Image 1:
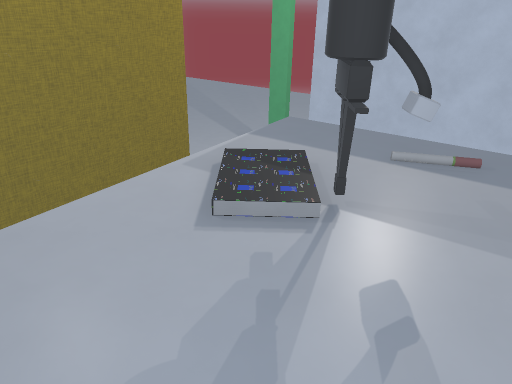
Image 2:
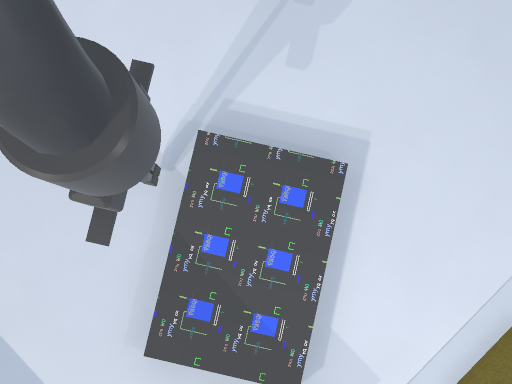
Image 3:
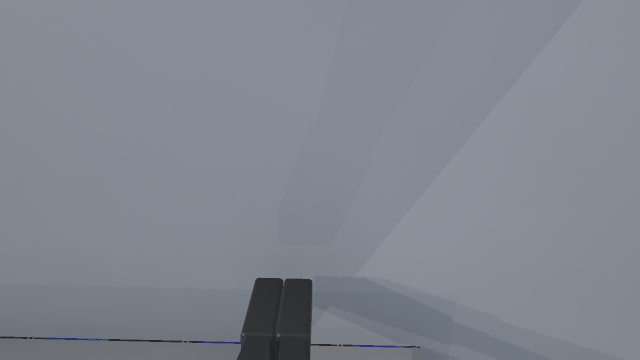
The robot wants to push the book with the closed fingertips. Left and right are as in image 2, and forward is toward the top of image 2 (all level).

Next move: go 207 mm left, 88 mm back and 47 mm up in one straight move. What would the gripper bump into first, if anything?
Nothing
